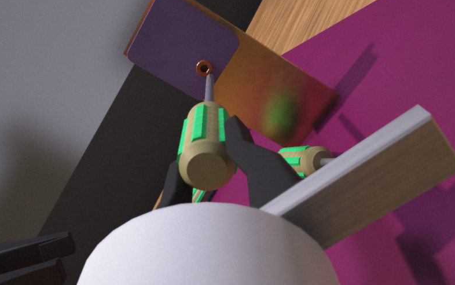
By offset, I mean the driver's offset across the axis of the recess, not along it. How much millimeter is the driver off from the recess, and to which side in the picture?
4.2 mm to the right

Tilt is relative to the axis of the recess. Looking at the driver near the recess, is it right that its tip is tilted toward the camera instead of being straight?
No

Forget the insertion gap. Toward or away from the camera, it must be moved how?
Toward the camera
